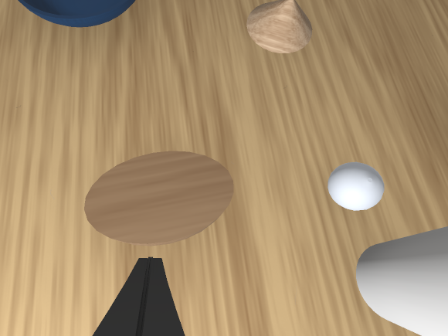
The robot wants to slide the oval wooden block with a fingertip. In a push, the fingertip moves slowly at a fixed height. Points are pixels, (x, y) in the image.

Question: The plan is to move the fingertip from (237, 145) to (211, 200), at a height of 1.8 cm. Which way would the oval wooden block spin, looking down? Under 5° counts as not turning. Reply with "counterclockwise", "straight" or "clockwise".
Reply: clockwise
